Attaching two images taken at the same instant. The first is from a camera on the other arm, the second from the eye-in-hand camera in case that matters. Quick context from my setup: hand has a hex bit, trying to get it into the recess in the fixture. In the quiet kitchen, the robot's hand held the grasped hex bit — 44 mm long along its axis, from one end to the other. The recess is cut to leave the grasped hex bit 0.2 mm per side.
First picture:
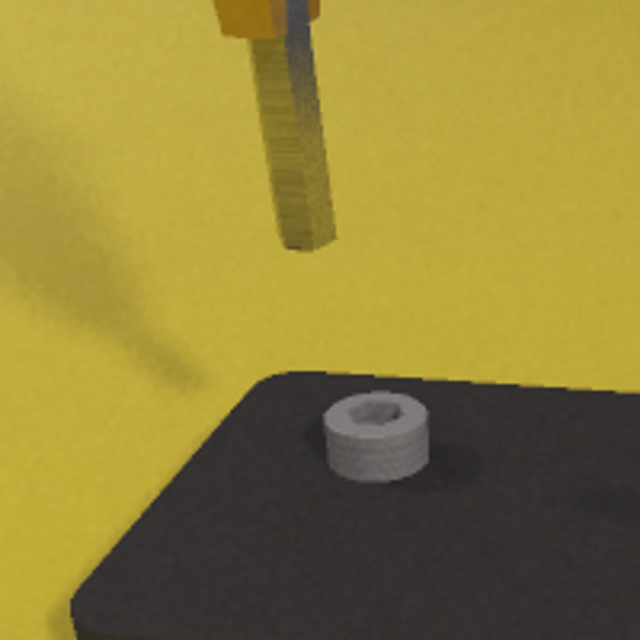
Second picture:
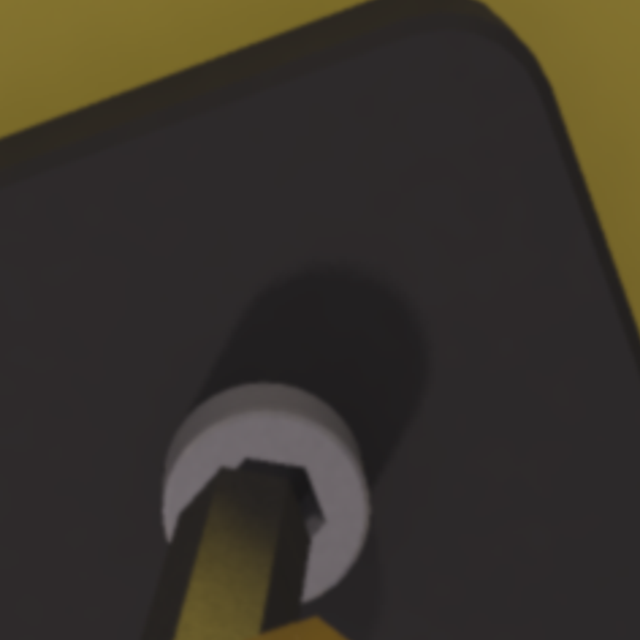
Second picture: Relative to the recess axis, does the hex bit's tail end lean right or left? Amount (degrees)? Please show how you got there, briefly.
Tip at [245, 524]
10 mm back along its center line: [232, 583]
If it were straight, that would be at [248, 577]
The difference has a component of 17.1 px left
At about 16.08 px/mm, that's 17.1 / 16.08 = 1.1 mm
Its tail end leans asin(1.1 / 10) = 6° that way, so its tip points right
So: 6 degrees left
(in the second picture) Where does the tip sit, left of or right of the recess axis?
Left
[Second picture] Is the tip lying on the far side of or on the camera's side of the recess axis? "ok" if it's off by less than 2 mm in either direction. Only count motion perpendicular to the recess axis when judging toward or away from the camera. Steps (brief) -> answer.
The second picture: tip at [245, 524], recess at [266, 512]
The first picture: tip at [307, 240], recess at [375, 412]
Let g be the gap along the axis, d the offset away from the second picture's camera, and s the offset to the right in the second picture
s ≈ -1.6 mm
In the second picture it looks 0.7 mm out along the axis: 0.32 g + 0.95 d + 0.01 s = 0.7
In the first picture it looks 25.4 mm out along the axis: 0.9 g - 0.24 d + 0.36 s = 25.4
Solving: g = 26.7 mm, d = -8.2 mm
So: Camera's side
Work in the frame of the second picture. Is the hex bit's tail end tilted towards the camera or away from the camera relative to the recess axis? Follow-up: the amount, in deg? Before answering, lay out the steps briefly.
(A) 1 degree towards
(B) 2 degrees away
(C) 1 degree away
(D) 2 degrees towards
Tip at [245, 524]
10 mm back along its center line: [232, 583]
If it were straight, that would be at [248, 577]
The difference has a component of 4.7 px away from the camera
At about 15.43 px/mm, that's 4.7 / 15.43 = 0.3 mm
Its tail end leans asin(0.3 / 10) = 2° that way, so its tip points towards the camera
So: B
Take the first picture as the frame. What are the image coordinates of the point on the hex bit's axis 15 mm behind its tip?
[293, 138]
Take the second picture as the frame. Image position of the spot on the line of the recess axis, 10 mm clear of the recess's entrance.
[270, 557]
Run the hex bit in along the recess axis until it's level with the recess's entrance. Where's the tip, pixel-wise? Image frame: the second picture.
[238, 408]
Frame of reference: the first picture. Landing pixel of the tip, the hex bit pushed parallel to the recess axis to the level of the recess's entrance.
[324, 406]
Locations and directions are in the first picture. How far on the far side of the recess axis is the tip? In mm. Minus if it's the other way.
3.5
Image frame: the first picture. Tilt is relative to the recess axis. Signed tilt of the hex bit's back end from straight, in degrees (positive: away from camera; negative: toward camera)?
-6°
